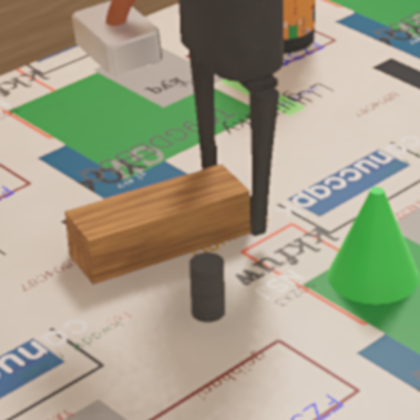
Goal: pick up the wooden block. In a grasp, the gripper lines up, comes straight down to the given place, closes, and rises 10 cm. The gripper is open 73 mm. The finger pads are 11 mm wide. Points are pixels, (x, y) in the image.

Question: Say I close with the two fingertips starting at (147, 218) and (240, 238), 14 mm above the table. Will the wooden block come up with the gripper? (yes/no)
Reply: no
